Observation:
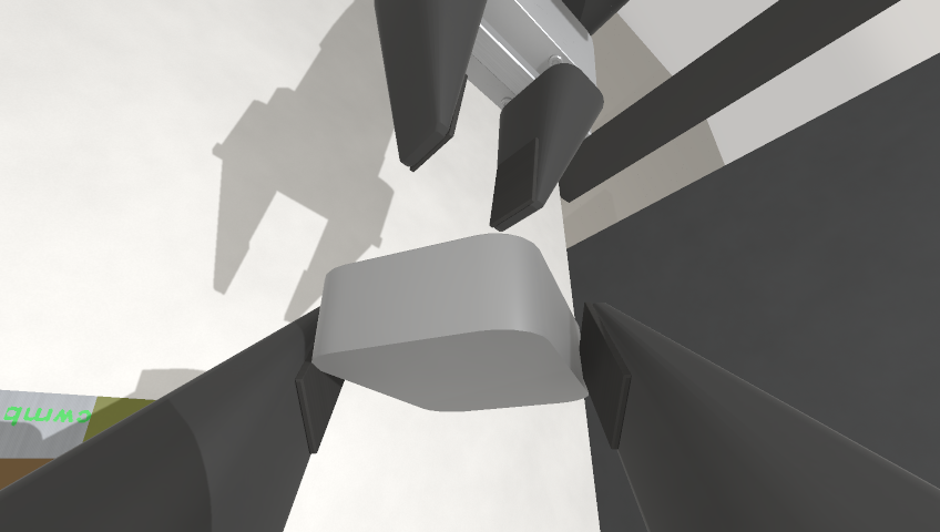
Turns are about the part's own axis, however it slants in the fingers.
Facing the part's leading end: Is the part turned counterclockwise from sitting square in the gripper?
No
